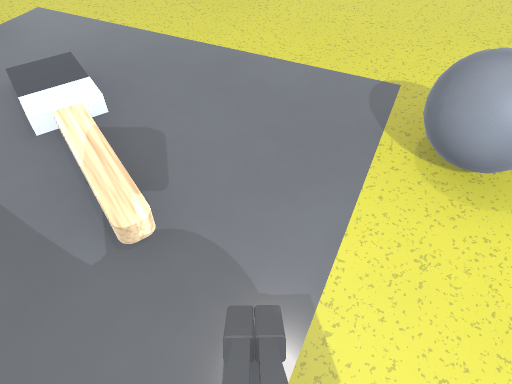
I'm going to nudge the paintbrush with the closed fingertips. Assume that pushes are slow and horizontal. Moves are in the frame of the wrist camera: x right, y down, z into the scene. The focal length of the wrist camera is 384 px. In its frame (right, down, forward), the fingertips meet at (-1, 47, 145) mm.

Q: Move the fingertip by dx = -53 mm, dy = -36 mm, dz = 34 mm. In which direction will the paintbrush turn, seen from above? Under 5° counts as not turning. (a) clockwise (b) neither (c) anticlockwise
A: b
